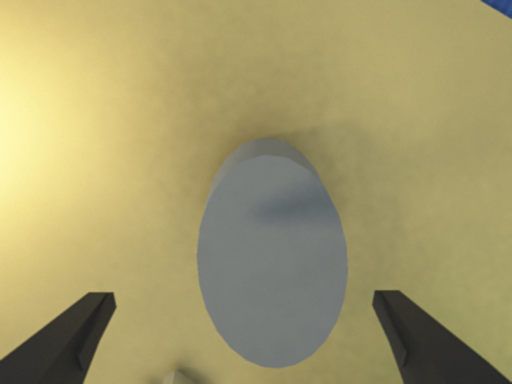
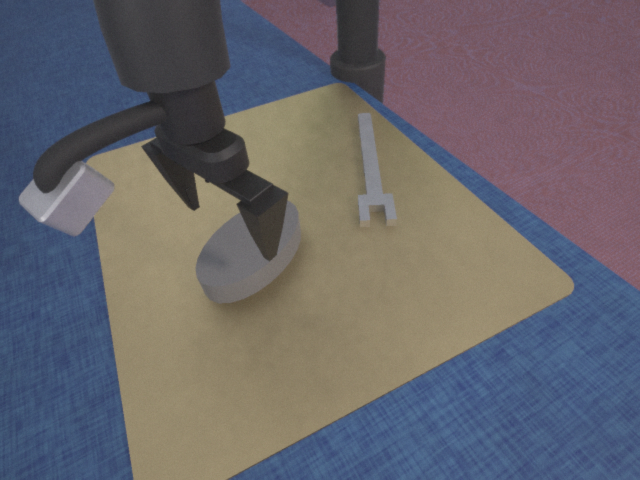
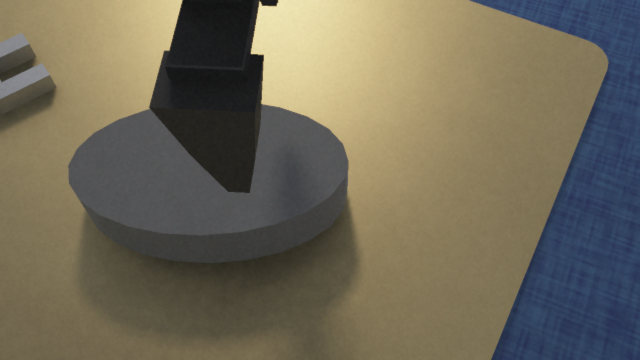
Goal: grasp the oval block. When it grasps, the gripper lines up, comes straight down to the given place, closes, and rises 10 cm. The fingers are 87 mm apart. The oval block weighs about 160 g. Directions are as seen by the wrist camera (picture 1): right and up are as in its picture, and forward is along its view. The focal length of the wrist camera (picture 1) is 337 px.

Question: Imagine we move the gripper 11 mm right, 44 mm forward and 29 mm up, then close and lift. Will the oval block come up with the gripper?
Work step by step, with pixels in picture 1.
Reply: Open fingertips: (178, 206) and (363, 206)
Their height above the table: 15 mm
Way in: clear.
The fingers overlap it by 12 mm from their tips.
Width at the pads: 61 mm
Once gripped, the pads press on it about 15° from head-on.
Weight: about 160 g
Center of mass: (271, 261), 33 mm horizontally from the middle of where it's gripped
The pads can hold that.
Answer: Yes

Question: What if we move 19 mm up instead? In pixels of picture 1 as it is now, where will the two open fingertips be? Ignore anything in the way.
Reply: (115, 243) and (372, 241)

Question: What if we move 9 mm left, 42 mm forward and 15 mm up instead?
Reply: (134, 238) and (321, 237)
